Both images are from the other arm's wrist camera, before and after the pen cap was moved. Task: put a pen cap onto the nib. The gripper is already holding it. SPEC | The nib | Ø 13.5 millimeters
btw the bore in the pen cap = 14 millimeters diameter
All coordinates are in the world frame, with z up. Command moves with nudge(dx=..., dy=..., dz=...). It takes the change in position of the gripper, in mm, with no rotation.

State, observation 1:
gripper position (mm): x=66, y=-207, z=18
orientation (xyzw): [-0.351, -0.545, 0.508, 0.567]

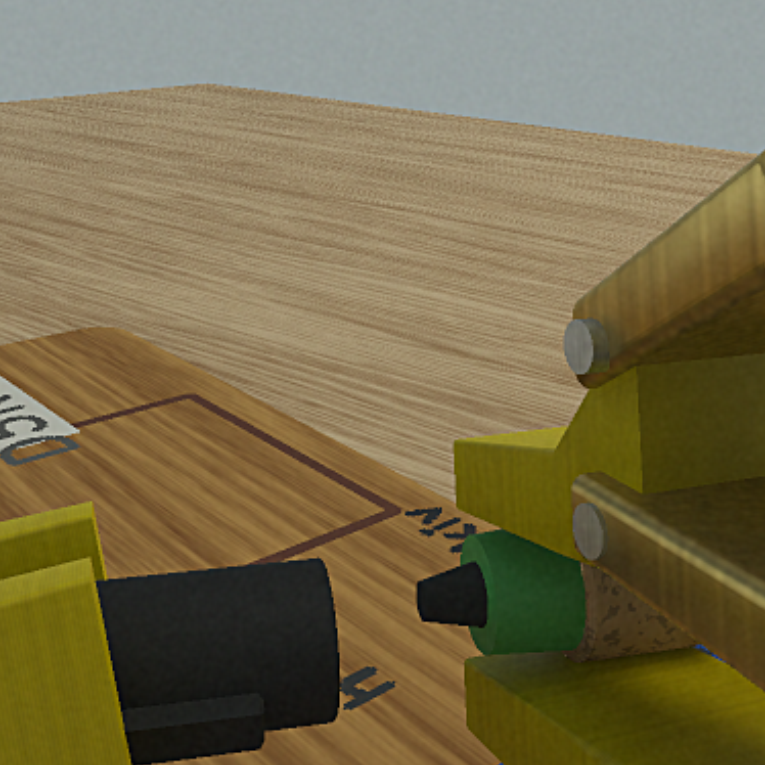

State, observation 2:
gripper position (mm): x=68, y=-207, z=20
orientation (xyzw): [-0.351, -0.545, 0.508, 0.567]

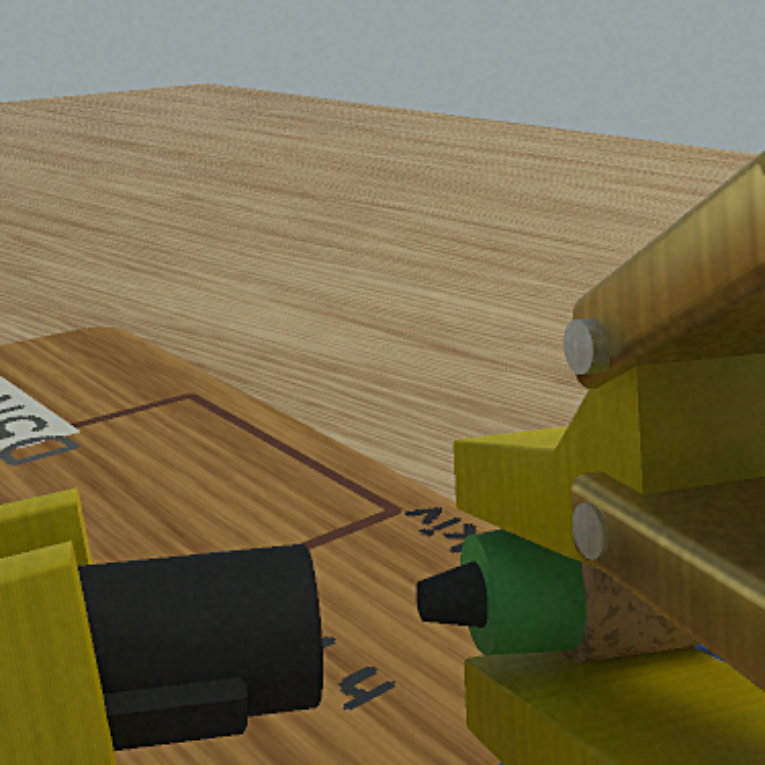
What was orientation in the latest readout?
[-0.351, -0.545, 0.508, 0.567]

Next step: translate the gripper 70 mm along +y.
nudge(dx=0, dy=70, dz=0)
